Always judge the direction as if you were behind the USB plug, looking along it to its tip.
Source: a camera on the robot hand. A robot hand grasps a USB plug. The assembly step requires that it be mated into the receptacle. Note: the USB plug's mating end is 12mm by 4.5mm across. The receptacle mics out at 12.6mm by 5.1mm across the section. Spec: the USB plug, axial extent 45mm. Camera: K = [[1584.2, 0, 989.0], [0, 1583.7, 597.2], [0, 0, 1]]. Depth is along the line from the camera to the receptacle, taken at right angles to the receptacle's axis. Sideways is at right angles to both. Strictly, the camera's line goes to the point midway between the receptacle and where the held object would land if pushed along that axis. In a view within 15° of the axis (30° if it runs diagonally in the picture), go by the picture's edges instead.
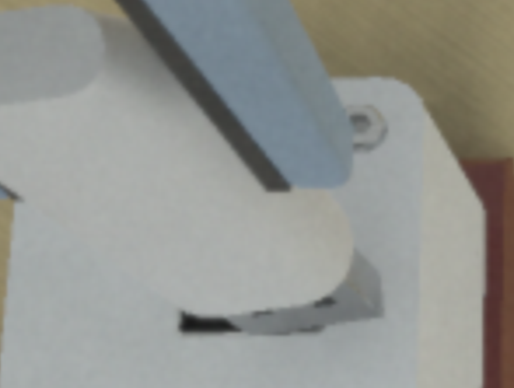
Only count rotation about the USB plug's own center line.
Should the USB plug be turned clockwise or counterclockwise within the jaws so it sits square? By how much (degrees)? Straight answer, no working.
Clockwise, 6°
